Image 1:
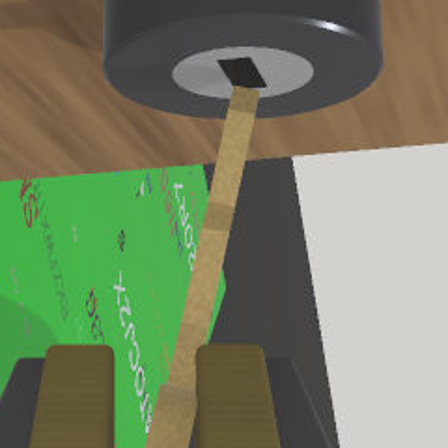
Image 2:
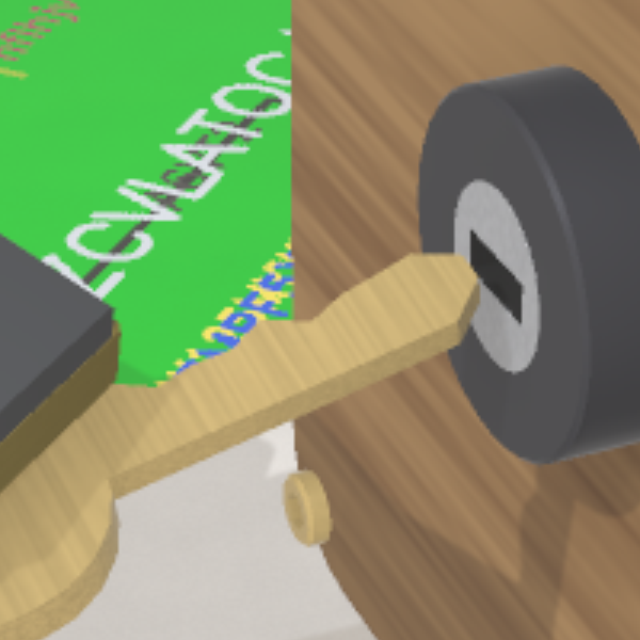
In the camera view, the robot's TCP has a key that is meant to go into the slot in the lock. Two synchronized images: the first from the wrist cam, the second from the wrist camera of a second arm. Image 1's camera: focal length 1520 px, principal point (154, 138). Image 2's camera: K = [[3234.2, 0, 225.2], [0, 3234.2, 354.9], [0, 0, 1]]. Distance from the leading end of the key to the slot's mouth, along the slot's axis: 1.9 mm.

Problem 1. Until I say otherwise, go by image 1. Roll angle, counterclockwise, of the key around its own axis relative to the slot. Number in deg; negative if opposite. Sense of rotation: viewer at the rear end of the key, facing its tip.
-16
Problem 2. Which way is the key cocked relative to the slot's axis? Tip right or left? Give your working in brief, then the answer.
Tip at (246, 91)
30 mm back along its center line: (178, 400)
If it were straight, that would be at (252, 405)
The difference has a component of 74.8 px left
At about 11.1 px/mm, that's 74.8 / 11.1 = 6.7 mm
Its rear end leans asin(6.7 / 30) = 13° that way, so its tip points right
Answer: Right
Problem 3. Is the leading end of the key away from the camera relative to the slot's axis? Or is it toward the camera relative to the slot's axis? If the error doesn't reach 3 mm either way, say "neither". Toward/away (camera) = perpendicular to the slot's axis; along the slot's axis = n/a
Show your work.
Image 1: tip at (246, 91), slot at (242, 73)
Image 2: tip at (471, 277), slot at (496, 276)
Let g be the gap along the axis, d the offset away from image 1's camera, and s the offset to the right in image 1
s ≈ 0.3 mm
In image 1 it looks 1.7 mm out along the axis: 0.93 g + 0.36 d = 1.7
In image 2 it looks -0.3 mm across the axis (down is positive): 0.72 d - 0.69 s = -0.3
Solving: g = 1.9 mm, d = -0.1 mm
Answer: neither
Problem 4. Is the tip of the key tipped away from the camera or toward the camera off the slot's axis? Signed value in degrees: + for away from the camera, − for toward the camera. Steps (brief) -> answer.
If it were straight, the key would be seen about 69° from end-on
It's seen about 73° from end-on
Its rear end leans 73 - 69 = 4° away from the camera, so its tip points toward the camera
Answer: -4
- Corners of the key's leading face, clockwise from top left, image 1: (233, 85), (260, 90), (258, 97), (232, 92)
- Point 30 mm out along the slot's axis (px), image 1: (248, 384)
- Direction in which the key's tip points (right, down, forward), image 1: [0.22, -0.94, 0.25]
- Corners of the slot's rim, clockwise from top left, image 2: (471, 228), (523, 284), (521, 326), (469, 268)
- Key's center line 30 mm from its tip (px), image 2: (78, 454)
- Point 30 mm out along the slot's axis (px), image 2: (88, 367)
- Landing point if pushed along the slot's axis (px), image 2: (496, 272)
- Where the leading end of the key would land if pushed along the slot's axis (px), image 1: (246, 73)
